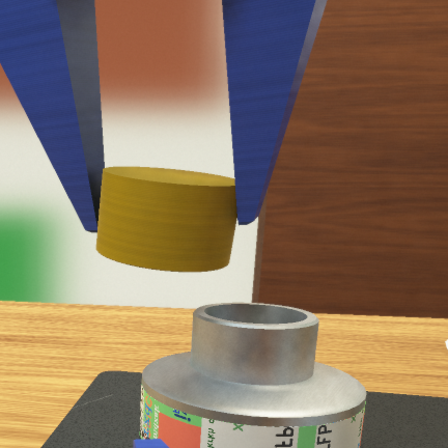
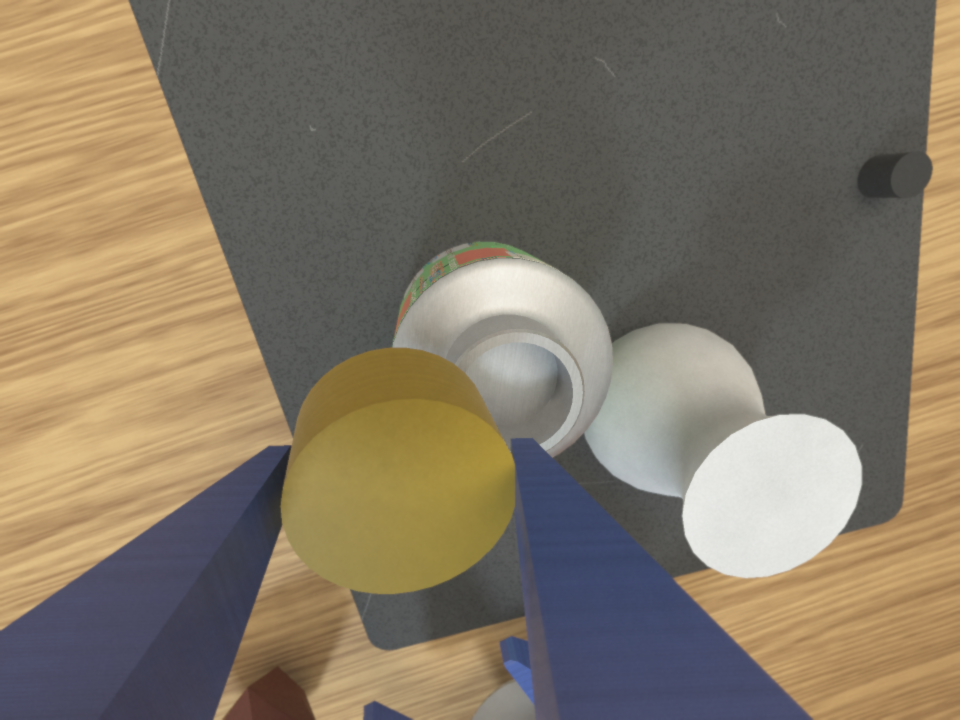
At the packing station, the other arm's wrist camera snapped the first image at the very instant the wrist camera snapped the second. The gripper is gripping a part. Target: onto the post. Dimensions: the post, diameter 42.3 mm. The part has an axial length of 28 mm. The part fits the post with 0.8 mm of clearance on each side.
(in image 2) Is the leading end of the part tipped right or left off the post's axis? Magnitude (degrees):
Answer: left, 6°
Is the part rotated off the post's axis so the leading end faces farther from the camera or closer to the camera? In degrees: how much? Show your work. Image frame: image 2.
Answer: If it were straight, the part would be seen about 26° from end-on
It's seen about 31° from end-on
Its tail end leans 31 - 26 = 5° farther from the camera, so its leading end points closer to the camera
Answer: closer, 5°
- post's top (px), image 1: (254, 313)
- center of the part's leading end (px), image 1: (161, 254)
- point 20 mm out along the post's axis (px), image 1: (259, 255)
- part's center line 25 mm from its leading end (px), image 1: (171, 183)
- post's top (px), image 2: (515, 398)
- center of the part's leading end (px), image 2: (395, 435)
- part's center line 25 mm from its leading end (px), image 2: (404, 495)
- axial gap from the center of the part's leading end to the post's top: 18.6 mm
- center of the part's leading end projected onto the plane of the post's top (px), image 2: (398, 406)
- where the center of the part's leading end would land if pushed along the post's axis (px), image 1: (159, 304)
